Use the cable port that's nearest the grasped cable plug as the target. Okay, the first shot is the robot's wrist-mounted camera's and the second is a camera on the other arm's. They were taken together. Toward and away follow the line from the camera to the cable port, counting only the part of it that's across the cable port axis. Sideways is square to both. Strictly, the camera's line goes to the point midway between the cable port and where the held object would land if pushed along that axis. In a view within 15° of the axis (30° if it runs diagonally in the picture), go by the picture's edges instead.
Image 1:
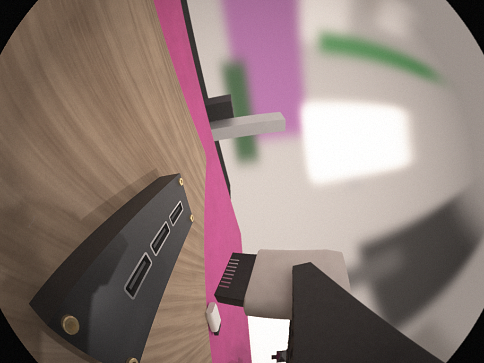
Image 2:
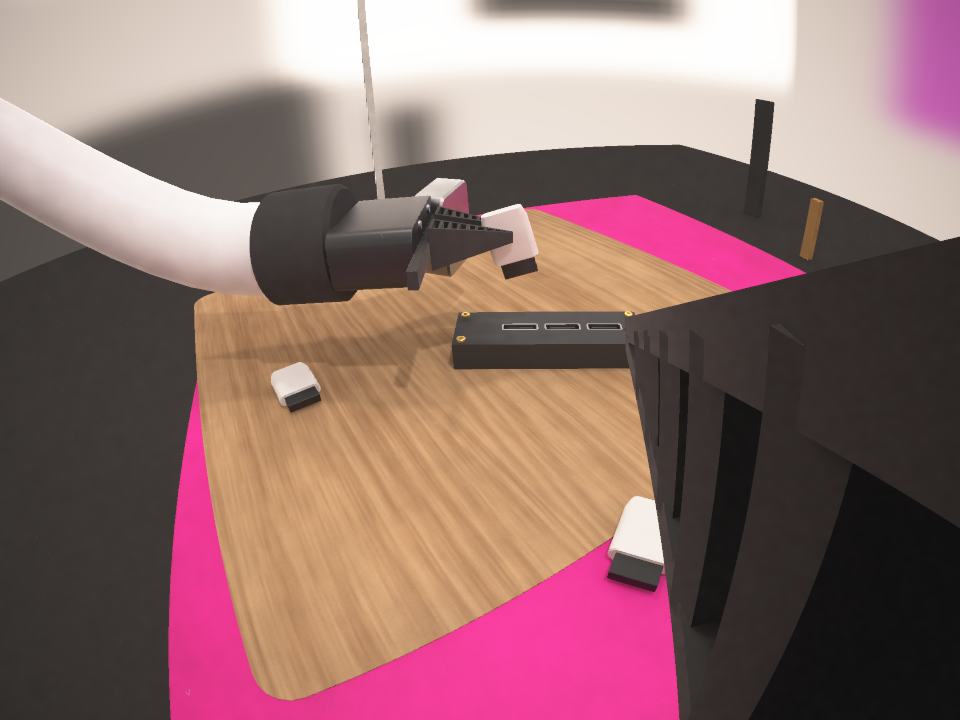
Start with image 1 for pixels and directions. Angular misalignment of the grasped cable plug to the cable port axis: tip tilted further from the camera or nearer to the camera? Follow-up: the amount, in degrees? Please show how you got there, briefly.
If it were straight, the grasped cable plug would be seen about 78° from end-on
It's seen about 70° from end-on
Its rear end leans 78 - 70 = 8° nearer to the camera, so its tip points further from the camera
=> Further, 8°

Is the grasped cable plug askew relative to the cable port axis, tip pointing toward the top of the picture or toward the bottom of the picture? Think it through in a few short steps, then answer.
Tip at (225, 276)
30 mm back along its center line: (308, 282)
If it were straight, that would be at (305, 264)
The difference has a component of 17.4 px toward the bottom of the picture
At about 2.65 px/mm, that's 17.4 / 2.65 = 6.6 mm
Its rear end leans asin(6.6 / 30) = 13° that way, so its tip points toward the top of the picture
=> Up

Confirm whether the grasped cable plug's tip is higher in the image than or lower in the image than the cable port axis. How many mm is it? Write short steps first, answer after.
Tip at (225, 276), cable port at (139, 274)
Gap along the axis ≈ 38.7 mm
Pushed straight in, it lands at (141, 273)
Its miss has a component of 1.1 px toward the top of the picture
Scale that way ≈ 2.17 px/mm
Offset = 1.1 / 2.17 = 0.5 mm
=> Higher, 0.5 mm
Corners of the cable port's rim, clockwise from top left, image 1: (145, 253), (151, 263), (132, 297), (125, 288)
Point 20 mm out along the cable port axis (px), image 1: (178, 277)
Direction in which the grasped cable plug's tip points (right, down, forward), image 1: [-0.96, 0.03, 0.29]
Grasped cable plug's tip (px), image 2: (521, 273)
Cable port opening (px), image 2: (520, 326)
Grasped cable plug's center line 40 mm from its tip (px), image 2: (502, 215)
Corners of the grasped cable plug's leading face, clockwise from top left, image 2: (505, 276), (537, 267), (538, 271), (505, 280)
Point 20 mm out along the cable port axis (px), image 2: (519, 299)
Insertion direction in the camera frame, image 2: [0.05, 0.83, 0.55]
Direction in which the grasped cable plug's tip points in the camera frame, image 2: [0.32, 0.79, 0.53]
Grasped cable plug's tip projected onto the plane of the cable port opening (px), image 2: (522, 327)

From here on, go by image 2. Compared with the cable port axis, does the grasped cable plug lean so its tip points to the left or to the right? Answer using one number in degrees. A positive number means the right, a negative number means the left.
15

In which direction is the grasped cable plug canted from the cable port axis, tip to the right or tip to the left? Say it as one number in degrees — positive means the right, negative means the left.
15
